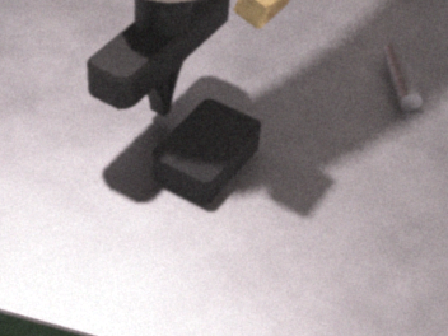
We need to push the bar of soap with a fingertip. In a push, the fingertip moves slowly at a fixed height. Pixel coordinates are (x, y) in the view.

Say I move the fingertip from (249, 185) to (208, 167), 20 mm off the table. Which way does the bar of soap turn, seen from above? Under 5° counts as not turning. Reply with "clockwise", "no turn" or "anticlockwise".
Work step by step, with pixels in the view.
In the view, it goes mostly left.
The center of mass is at (206, 149). Projected to the push's height, it's at (207, 142).
The push's line passes below the center of mass.
Pushing left, below the center of mass, turns it clockwise.
Answer: clockwise
